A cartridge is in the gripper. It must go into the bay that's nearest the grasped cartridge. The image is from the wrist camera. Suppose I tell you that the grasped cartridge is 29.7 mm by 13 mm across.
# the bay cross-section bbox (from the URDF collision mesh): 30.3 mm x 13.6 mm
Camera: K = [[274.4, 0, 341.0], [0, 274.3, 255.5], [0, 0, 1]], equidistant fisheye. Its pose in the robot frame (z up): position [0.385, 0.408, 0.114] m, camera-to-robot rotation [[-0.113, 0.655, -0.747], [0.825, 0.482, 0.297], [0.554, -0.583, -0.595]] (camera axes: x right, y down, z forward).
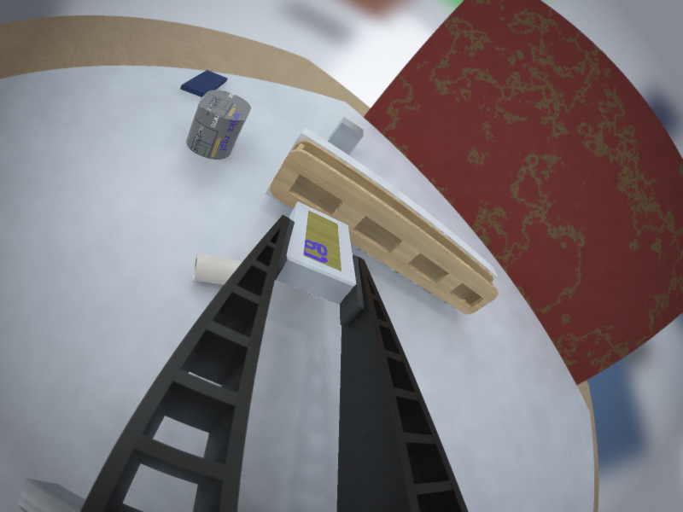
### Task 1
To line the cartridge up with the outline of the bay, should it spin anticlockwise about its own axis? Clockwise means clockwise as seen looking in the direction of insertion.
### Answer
no
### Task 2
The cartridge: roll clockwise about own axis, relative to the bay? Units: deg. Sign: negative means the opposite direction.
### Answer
-4
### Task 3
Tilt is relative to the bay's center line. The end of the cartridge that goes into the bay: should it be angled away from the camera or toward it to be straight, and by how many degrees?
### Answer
Toward the camera, 8°
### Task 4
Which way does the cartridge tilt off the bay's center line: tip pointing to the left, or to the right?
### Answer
left
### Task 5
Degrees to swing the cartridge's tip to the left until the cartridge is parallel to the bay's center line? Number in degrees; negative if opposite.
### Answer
-7
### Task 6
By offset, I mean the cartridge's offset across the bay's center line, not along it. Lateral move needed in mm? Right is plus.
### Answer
-5.7 mm
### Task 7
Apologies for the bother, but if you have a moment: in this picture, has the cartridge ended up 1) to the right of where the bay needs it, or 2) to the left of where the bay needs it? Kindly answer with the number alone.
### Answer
1
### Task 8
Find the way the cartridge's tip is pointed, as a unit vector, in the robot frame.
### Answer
[-0.98, -0.08, -0.17]
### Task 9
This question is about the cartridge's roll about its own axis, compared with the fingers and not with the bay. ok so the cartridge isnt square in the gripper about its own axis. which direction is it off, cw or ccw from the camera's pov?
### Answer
ccw
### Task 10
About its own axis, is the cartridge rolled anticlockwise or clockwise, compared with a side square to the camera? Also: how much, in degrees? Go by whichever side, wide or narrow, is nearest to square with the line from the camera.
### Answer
clockwise, 25 degrees
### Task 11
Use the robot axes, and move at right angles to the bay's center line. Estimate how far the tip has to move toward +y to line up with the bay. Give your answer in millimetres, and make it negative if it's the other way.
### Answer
-5.8
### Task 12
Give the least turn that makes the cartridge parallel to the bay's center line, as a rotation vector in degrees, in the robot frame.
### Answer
[0, 10, -5]
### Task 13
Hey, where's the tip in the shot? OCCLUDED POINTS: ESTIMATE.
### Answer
(317, 222)
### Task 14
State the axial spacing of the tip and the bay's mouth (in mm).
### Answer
22.5 mm
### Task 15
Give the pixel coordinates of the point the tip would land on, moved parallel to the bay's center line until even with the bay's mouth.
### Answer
(324, 201)
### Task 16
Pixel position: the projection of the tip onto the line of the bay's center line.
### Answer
(307, 217)
